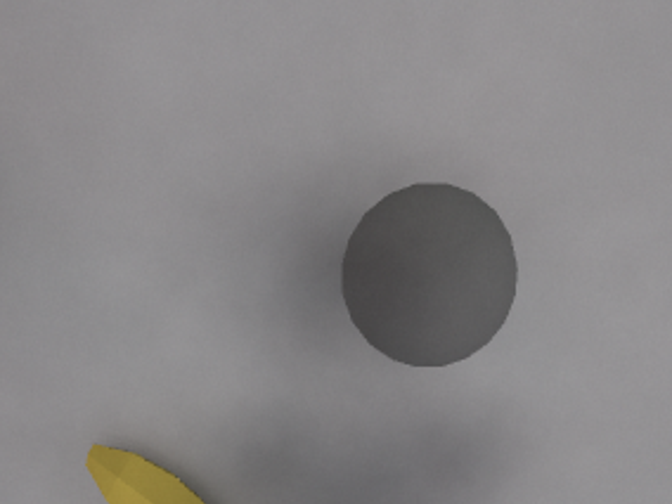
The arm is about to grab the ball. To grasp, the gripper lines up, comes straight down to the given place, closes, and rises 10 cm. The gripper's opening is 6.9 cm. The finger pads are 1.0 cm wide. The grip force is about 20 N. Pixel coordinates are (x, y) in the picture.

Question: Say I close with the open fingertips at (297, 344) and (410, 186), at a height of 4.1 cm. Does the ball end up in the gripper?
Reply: No.
